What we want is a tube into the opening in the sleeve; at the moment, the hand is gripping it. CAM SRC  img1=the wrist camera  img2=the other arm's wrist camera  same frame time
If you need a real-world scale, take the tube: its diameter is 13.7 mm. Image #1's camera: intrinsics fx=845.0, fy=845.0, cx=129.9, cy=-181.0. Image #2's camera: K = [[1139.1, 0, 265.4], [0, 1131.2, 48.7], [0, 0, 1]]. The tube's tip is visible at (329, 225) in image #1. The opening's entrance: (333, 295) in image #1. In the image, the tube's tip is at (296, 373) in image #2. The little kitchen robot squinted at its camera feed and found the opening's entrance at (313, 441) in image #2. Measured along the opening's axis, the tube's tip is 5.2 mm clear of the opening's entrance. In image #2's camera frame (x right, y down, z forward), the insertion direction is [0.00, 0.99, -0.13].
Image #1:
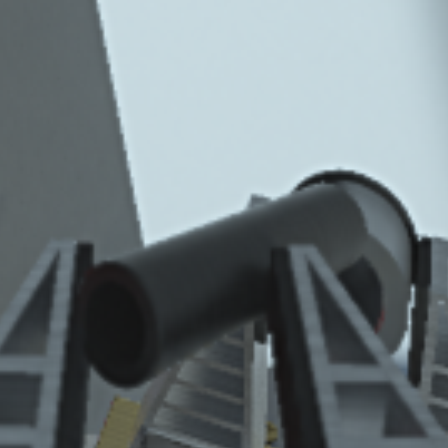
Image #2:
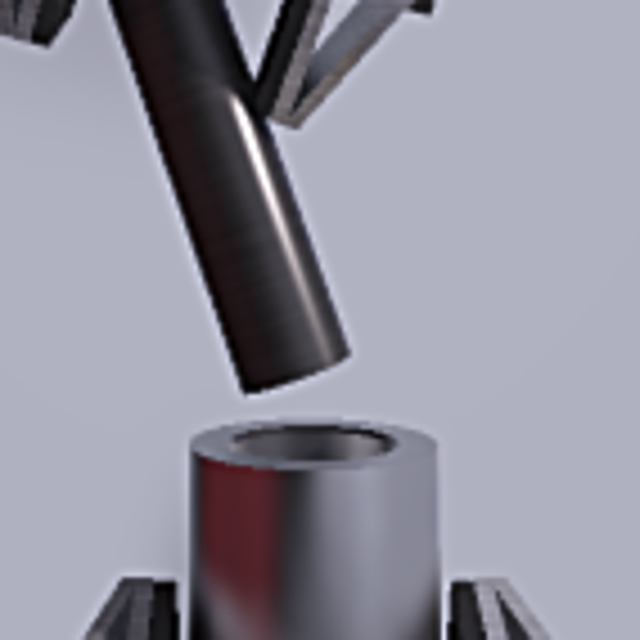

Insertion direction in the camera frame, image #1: [0.32, 0.14, 0.94]
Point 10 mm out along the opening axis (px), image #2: (312, 344)
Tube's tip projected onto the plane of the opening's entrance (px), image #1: (332, 216)
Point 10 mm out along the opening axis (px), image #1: (327, 318)
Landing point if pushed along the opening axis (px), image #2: (296, 418)

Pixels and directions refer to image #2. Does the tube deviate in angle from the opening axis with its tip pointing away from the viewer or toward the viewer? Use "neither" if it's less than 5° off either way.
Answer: neither

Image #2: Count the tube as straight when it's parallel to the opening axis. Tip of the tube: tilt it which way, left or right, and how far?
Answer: 20° to the left
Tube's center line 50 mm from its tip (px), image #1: (161, 302)

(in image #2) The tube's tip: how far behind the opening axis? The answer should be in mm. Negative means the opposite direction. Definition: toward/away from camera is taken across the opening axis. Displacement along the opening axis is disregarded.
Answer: 13.2

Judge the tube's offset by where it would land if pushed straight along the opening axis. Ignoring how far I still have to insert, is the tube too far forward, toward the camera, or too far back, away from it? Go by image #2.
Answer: It's too far back.
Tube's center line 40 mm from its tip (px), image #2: (186, 57)

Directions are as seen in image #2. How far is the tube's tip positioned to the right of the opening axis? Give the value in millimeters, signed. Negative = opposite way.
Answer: -1.8

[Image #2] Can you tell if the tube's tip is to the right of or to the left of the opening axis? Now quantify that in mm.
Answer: Left, 1.8 mm

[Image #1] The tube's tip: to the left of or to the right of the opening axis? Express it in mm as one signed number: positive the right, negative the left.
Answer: -3.7
